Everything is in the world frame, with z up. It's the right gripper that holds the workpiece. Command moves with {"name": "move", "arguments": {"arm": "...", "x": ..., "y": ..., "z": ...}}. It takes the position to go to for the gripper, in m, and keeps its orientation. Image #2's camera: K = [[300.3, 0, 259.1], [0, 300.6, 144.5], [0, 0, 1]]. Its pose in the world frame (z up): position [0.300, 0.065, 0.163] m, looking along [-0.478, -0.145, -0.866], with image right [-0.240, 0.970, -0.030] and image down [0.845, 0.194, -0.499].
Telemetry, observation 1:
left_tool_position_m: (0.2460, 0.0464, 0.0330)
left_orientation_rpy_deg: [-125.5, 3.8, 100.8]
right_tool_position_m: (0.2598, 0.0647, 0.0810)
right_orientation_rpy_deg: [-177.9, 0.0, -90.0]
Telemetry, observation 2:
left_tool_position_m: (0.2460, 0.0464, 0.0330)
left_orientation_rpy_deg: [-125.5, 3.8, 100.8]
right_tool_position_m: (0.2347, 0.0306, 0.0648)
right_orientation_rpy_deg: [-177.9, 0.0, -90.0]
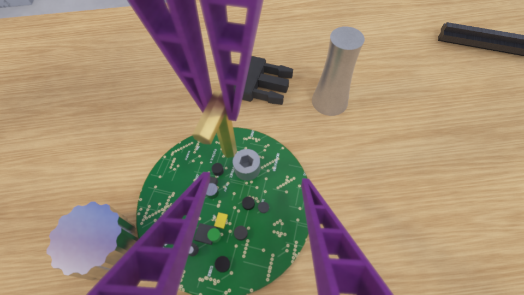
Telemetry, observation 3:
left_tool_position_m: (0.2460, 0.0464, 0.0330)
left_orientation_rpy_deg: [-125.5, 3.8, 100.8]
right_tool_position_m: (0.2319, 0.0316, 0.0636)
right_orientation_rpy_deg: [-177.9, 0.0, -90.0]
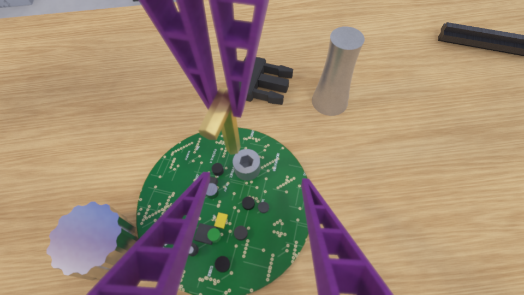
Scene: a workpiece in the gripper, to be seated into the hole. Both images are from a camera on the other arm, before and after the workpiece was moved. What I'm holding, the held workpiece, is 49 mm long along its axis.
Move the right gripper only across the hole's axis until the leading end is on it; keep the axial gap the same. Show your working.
Now at (0.2319, 0.0316, 0.0636)
Move by (-0.0009, 0.0058, 0.0000)
x: 0.2319 - 0.0009 = 0.2310
y: 0.0316 + 0.0058 = 0.0374
z: 0.0636 + 0.0000 = 0.0636
=> {"name": "move", "arguments": {"arm": "right", "x": 0.2310, "y": 0.0374, "z": 0.0636}}
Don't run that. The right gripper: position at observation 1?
(0.2598, 0.0647, 0.0810)
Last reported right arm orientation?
[-177.9, 0.0, -90.0]
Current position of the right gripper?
(0.2319, 0.0316, 0.0636)
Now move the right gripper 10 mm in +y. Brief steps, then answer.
Now at (0.2319, 0.0316, 0.0636)
Move by (0.0000, 0.0100, 0.0000)
x: 0.2319 + 0.0000 = 0.2319
y: 0.0316 + 0.0100 = 0.0416
z: 0.0636 + 0.0000 = 0.0636
=> {"name": "move", "arguments": {"arm": "right", "x": 0.2319, "y": 0.0416, "z": 0.0636}}
